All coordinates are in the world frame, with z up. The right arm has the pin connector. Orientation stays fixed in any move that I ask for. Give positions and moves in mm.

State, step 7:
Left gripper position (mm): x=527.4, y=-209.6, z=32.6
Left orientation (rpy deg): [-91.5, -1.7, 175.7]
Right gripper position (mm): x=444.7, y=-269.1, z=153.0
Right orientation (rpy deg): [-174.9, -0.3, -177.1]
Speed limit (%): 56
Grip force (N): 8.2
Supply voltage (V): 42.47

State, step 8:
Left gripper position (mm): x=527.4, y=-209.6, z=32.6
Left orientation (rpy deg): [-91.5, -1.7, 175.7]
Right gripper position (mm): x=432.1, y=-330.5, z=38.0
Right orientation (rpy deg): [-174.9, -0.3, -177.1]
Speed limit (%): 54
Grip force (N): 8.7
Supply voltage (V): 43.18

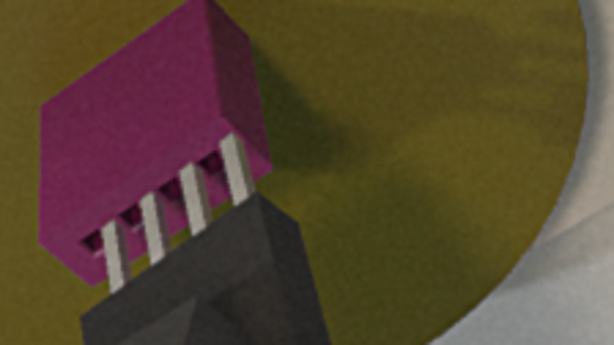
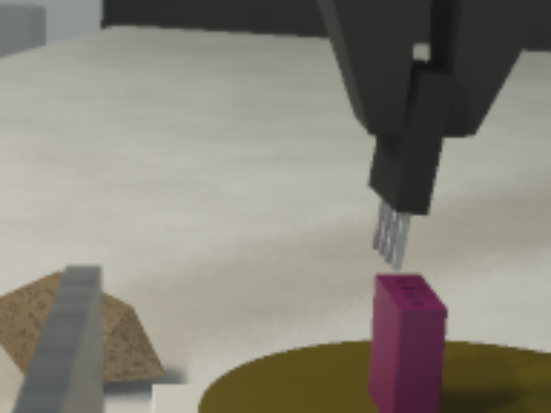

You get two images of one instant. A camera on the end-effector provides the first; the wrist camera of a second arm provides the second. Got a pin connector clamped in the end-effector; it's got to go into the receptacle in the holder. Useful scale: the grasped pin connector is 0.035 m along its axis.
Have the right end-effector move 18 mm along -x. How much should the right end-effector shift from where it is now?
x=-18.0, y=0.0, z=0.0
